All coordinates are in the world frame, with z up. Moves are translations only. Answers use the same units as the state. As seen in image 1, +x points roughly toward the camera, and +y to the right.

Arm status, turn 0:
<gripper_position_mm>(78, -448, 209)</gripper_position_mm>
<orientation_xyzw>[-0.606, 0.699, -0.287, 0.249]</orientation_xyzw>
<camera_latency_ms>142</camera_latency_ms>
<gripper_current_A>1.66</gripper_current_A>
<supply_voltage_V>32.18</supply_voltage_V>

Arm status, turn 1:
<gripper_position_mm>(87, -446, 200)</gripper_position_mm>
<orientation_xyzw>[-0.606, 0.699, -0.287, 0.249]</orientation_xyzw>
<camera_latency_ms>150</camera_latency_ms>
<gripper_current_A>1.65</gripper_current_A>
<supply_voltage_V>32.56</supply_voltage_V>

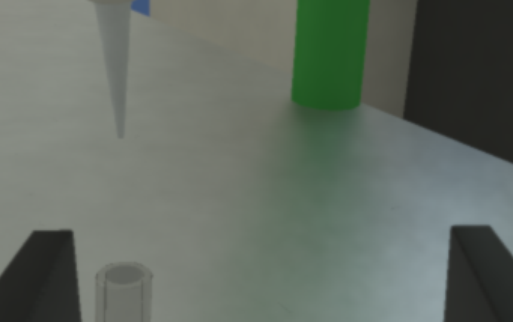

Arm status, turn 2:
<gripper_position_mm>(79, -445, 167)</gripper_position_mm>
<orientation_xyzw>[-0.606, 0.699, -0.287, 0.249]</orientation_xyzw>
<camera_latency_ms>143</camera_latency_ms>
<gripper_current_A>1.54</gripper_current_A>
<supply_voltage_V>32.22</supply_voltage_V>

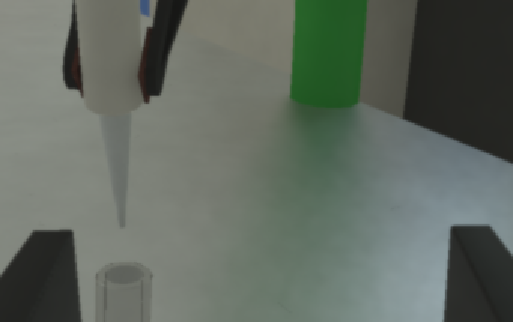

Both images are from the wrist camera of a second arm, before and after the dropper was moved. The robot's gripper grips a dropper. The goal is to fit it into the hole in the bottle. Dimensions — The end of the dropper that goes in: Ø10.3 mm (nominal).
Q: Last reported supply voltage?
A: 32.22 V
